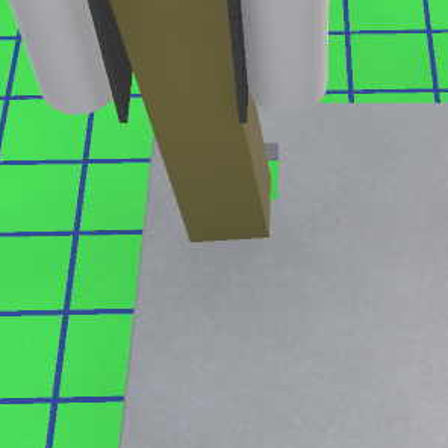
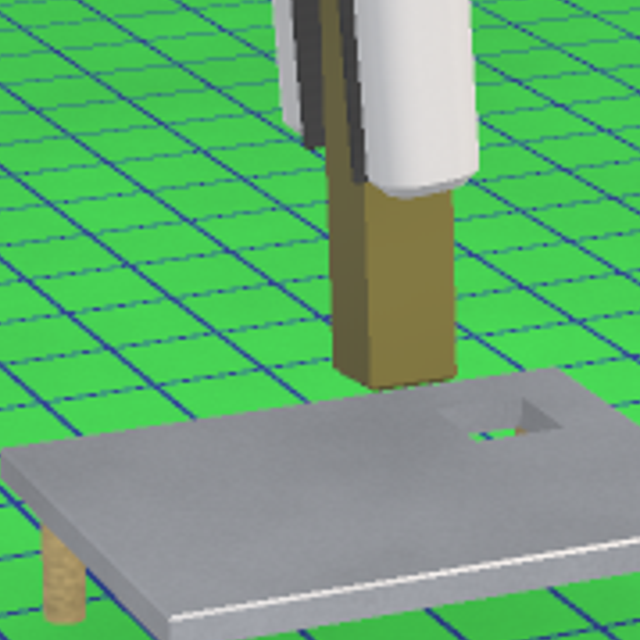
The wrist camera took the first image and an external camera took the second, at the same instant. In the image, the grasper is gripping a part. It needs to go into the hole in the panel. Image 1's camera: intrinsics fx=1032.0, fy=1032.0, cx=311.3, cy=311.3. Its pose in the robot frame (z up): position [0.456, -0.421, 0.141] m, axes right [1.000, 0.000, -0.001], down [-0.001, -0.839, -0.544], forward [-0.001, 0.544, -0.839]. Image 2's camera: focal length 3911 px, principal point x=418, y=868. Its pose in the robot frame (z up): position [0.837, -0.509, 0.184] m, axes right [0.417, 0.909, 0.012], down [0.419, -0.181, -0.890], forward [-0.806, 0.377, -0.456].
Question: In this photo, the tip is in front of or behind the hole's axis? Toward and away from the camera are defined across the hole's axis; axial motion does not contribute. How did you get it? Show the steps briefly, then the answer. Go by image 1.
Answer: Image 1: tip at x=232, y=211, hole at x=240, y=170
Image 2: tip at x=394, y=377, hole at x=499, y=418
Let g be the gap along the axis, d the offset away from image 1's camera, and s the offset to the right in image 1
s ≈ -1.8 mm
In image 1 it looks -5.6 mm out along the axis: 0.65 g + 0.76 d + 0.01 s = -5.6
In image 2 it looks 4.5 mm out along the axis: 0.94 g + 0.19 d - 0.3 s = 4.5
Solving: g = 6.9 mm, d = -13.2 mm
Answer: in front

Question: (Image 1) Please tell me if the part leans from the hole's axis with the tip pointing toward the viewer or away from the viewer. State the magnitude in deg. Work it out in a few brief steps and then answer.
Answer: If it were straight, the part would be seen about 39° from end-on
It's seen about 40° from end-on
Its rear end leans 40 - 39 = 1° away from the viewer, so its tip points toward the viewer
Answer: 1° toward
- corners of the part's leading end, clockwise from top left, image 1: x=200, y=187, x=266, y=183, x=265, y=236, x=196, y=241
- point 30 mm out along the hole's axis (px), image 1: x=227, y=17
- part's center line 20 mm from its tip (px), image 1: x=205, y=111
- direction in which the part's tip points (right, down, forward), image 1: [0.10, 0.55, 0.83]
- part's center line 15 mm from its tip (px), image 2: x=391, y=249
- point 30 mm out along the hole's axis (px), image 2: x=505, y=172
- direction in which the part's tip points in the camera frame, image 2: [0.03, 0.93, 0.37]
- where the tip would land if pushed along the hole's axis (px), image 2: x=394, y=433
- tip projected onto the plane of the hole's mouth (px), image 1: x=235, y=241
